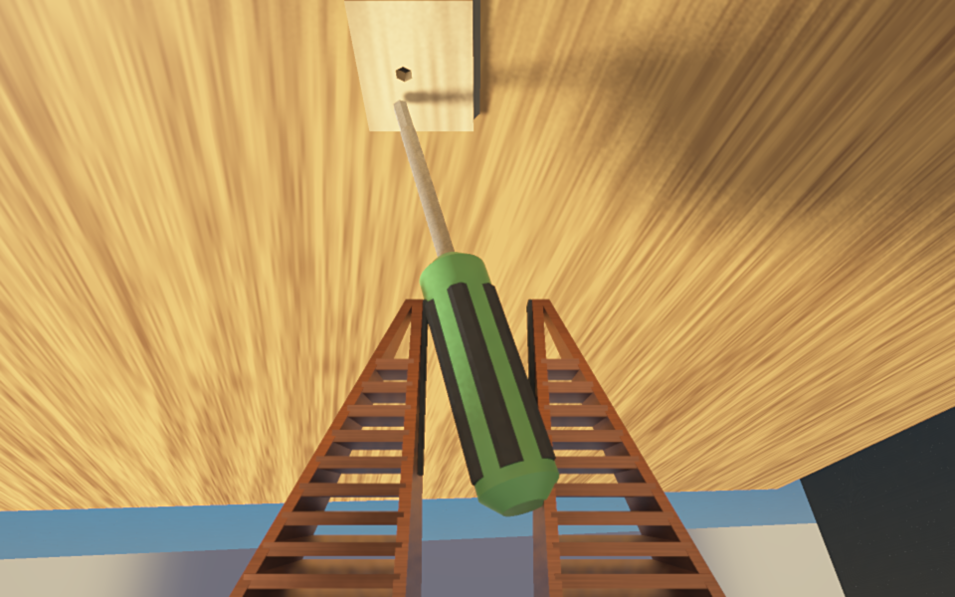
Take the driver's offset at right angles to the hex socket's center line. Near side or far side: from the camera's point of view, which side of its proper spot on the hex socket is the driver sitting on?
Far side
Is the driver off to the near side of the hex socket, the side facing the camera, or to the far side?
far
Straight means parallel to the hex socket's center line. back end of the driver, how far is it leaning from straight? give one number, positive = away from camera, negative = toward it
-4°
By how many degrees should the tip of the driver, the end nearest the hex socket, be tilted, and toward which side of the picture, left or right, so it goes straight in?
15° to the right
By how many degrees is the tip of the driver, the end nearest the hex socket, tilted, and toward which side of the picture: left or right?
15° to the left
